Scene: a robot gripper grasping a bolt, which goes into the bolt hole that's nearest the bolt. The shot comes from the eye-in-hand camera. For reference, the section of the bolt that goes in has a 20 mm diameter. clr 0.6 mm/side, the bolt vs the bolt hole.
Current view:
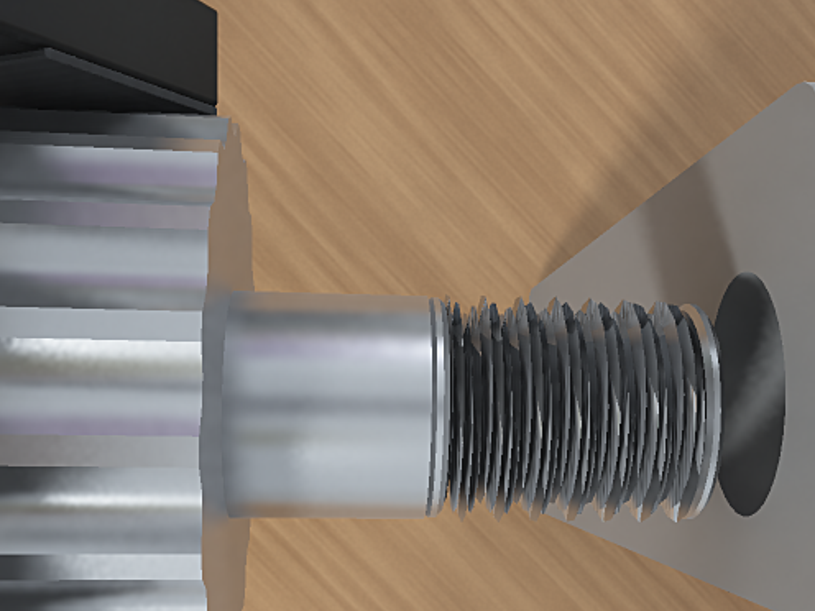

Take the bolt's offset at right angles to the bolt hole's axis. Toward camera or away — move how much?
3.8 mm toward the camera.
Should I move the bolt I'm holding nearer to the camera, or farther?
I should move it nearer.
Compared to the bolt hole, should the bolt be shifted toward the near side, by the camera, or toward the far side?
Toward the near side, 3.8 mm.
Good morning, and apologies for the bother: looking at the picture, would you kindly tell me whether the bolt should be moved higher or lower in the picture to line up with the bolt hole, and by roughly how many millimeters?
Higher, by 1.5 mm
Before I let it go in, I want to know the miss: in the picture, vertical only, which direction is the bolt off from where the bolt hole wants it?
Down
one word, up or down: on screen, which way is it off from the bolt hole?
down
